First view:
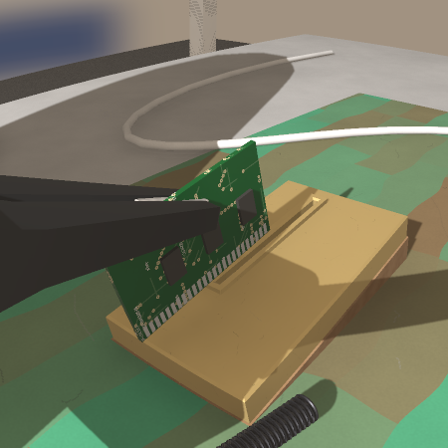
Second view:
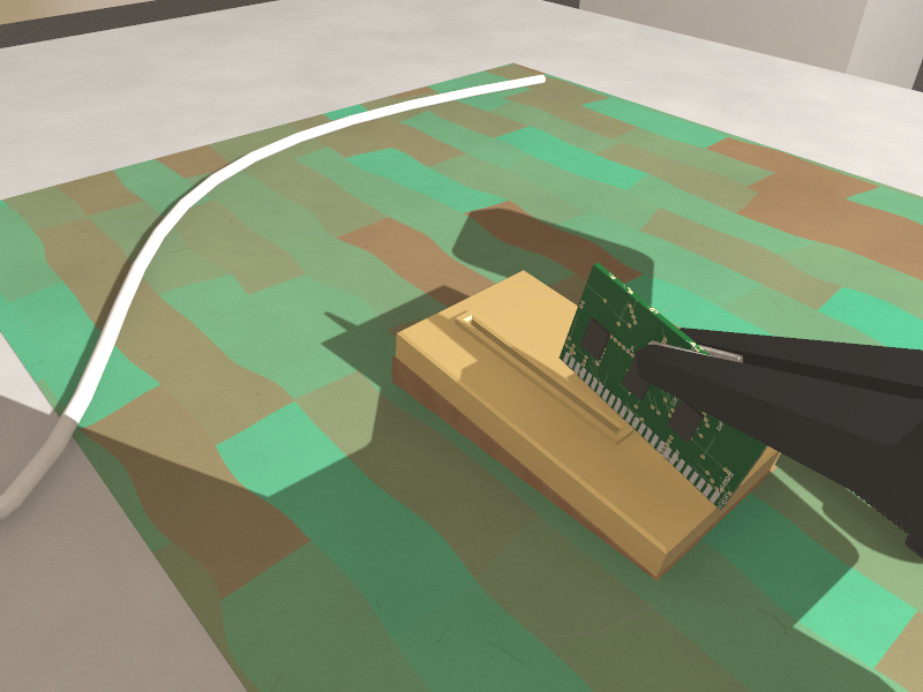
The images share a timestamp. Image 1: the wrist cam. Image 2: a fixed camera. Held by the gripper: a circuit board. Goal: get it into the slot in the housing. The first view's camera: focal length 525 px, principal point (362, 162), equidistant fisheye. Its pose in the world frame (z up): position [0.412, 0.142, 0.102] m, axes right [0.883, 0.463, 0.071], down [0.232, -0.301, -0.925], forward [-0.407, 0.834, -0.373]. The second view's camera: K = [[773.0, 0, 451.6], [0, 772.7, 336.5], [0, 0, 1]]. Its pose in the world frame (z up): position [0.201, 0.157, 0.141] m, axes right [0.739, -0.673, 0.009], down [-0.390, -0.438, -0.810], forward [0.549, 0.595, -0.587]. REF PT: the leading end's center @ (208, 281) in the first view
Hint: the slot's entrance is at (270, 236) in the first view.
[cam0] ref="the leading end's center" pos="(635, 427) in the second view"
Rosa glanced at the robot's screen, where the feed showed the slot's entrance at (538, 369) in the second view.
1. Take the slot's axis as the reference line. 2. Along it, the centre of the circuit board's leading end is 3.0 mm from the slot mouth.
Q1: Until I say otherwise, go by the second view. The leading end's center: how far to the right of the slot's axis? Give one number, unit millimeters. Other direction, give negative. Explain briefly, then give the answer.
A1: Leading end at (635, 427), slot at (538, 369)
Gap along the axis ≈ 3.0 mm
Pushed straight in, it lands at (632, 436)
Its miss has a component of 107.9 px right
Scale that way ≈ 4.07 px/mm
Offset = 107.9 / 4.07 = 26.5 mm
Final answer: 26.5
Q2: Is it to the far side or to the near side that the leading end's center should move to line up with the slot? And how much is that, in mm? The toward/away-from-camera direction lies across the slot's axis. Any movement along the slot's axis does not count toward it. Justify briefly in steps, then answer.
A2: The second view: leading end at (635, 427), slot at (538, 369)
The first view: leading end at (208, 281), slot at (270, 236)
Let g be the gap along the axis, d the offset away from the second view's camera, and s the offset to the right in the second view
s ≈ 26.5 mm
In the second view it looks -8.8 mm out along the axis: 0.75 g + 0.66 d - 0.06 s = -8.8
In the first view it looks -18.4 mm across the axis (right is positive): 0.99 d - 0.16 s = -18.4
Solving: g = 3.0 mm, d = -14.3 mm
Final answer: 14.3 mm to the far side
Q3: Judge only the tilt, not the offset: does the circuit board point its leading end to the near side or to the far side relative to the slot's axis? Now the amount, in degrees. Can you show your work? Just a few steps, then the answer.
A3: Leading end at (635, 427)
30 mm back along its center line: (681, 340)
If it were straight, that would be at (668, 331)
The difference has a component of 4.8 px to the near side
At about 2.86 px/mm, that's 4.8 / 2.86 = 1.7 mm
Its tail end leans asin(1.7 / 30) = 3° that way, so its leading end points to the far side
Final answer: 3 degrees to the far side
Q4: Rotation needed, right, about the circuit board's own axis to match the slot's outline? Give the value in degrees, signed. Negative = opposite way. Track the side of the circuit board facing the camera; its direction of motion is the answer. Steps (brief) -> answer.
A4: Across its leading end, its midline runs from (562, 359) to (719, 506)
Matched to the slot, that would run from (558, 361) to (723, 503)
So it's rolled about 4° left
Final answer: 4
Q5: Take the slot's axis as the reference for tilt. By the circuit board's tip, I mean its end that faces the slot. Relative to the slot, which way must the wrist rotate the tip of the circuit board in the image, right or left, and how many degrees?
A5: Right, 5 degrees
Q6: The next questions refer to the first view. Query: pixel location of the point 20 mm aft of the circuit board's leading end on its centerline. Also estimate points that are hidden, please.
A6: (192, 225)
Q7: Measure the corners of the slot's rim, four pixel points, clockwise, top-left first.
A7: (215, 279), (312, 198), (317, 200), (220, 282)
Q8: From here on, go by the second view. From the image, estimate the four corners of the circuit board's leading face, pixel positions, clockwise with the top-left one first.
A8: (560, 360), (564, 357), (721, 505), (717, 508)
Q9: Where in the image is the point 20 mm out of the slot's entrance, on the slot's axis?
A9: (551, 309)
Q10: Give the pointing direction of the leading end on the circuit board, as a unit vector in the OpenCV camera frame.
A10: [-0.15, 0.70, 0.70]
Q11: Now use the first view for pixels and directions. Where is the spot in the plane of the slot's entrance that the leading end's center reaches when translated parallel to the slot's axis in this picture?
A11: (210, 289)
